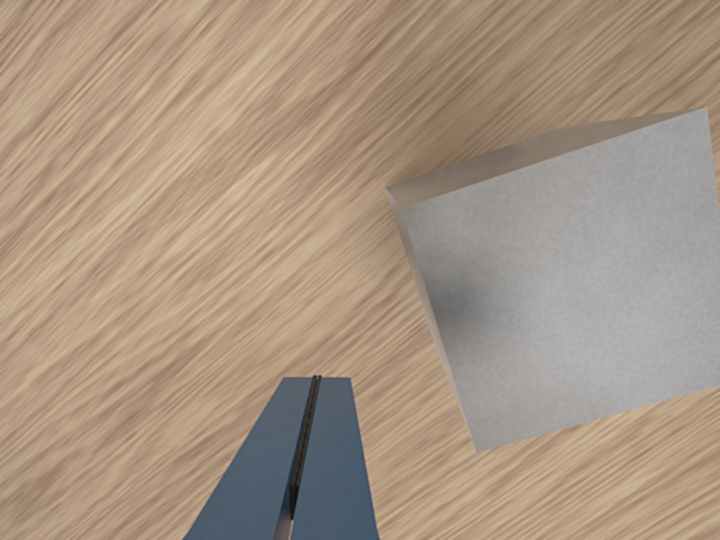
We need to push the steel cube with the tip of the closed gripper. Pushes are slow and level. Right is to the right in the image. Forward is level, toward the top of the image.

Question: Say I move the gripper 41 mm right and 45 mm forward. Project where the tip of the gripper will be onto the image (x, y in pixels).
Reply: [506, 195]

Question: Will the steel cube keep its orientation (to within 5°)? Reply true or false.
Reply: false

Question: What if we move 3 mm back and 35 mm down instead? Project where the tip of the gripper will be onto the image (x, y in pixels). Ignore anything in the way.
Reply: [328, 337]

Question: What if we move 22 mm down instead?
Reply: [325, 346]
